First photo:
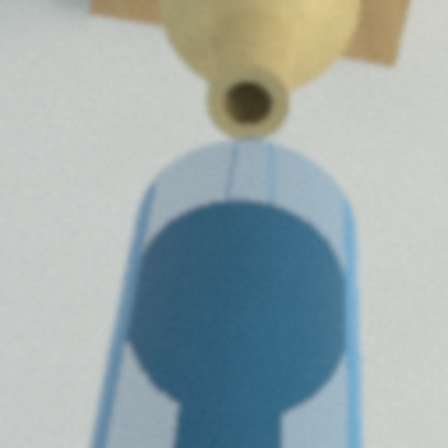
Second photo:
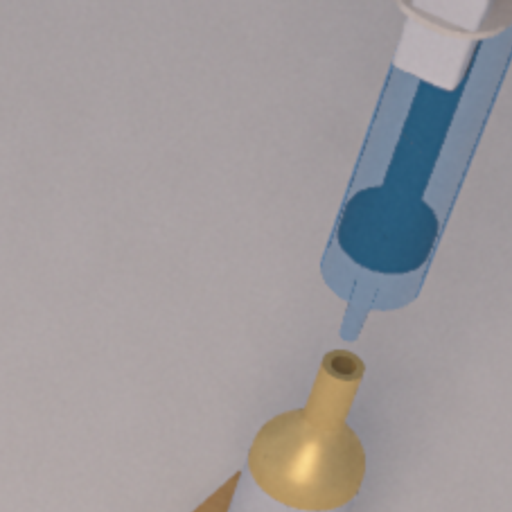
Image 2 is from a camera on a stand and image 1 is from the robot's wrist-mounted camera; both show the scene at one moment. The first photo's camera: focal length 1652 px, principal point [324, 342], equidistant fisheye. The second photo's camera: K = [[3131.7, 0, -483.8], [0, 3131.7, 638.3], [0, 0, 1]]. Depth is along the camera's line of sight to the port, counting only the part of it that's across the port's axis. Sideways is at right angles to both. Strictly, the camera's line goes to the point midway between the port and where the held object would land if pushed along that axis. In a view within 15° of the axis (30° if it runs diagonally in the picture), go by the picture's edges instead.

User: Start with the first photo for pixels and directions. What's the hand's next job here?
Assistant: Move the grasped syringe 0.001 m left and 0.001 m to the near side. Then push it straight in.
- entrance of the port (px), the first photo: [247, 103]
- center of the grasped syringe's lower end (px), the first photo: [253, 152]
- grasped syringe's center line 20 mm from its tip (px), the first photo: [244, 255]
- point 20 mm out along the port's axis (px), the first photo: [238, 195]
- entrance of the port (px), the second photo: [343, 365]
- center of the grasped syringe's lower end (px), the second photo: [348, 334]
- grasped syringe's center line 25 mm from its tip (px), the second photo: [381, 245]
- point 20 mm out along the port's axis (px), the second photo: [369, 296]
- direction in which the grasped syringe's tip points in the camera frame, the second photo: [-0.05, 0.61, 0.79]
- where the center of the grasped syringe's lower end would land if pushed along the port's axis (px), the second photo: [336, 365]
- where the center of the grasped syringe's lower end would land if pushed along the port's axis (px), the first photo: [256, 112]
